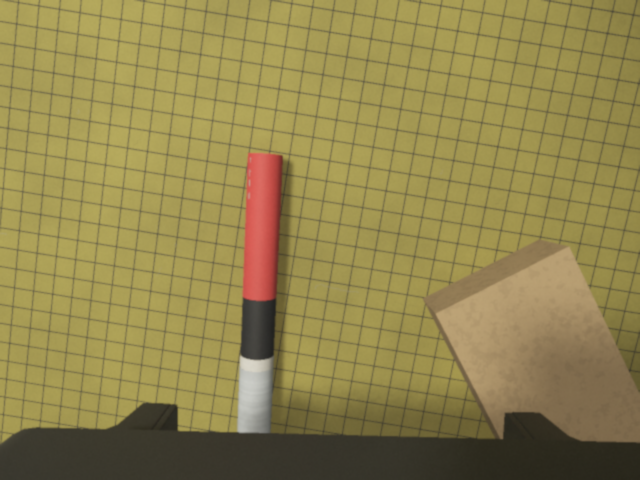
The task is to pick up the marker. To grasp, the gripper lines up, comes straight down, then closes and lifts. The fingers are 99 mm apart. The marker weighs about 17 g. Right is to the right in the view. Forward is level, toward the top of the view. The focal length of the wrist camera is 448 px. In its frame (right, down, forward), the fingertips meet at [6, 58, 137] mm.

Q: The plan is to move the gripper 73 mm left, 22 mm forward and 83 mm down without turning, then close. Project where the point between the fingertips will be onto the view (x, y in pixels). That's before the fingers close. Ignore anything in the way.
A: [185, 294]

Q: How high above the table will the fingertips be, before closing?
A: 3 mm

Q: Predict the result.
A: It's held firmly, and lifts cleanly.
